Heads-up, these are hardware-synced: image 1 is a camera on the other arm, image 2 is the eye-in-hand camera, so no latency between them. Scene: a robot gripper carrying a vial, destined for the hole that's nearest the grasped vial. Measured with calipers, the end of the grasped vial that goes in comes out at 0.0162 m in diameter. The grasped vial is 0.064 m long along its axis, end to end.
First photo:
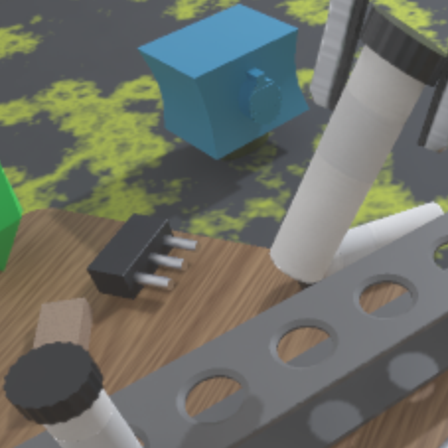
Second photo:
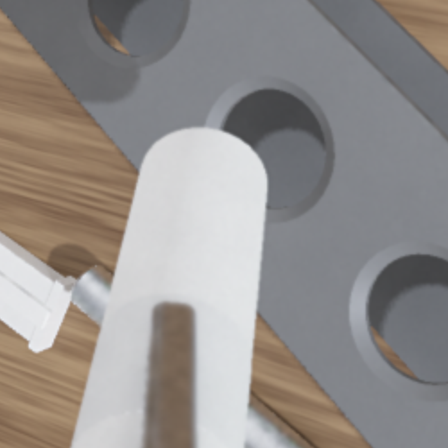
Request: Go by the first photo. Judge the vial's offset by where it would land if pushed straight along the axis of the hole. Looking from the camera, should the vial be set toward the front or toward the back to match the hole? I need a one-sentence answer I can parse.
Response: It should be set toward the front.
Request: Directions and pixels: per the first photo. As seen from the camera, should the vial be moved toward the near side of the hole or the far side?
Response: near
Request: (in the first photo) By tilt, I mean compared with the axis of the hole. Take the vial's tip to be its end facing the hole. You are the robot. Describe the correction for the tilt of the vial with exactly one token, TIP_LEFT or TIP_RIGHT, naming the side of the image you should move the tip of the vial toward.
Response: TIP_RIGHT
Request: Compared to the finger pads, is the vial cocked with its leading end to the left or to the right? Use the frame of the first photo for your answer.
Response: left
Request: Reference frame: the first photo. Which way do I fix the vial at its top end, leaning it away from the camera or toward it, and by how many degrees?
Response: Toward the camera, 9°
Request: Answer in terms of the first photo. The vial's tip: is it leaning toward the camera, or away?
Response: toward
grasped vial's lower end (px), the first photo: (295, 266)
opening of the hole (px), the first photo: (304, 343)
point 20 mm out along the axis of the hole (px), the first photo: (293, 296)
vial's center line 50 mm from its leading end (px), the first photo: (381, 93)
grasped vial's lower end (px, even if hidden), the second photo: (204, 176)
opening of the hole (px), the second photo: (266, 149)
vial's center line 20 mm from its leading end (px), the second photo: (186, 281)
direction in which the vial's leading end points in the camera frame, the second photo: [0.12, -0.43, 0.90]
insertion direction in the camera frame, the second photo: [0.49, 0.05, 0.87]
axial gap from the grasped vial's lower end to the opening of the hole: 27.5 mm
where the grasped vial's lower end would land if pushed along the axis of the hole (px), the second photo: (291, 155)
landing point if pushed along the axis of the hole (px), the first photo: (309, 333)
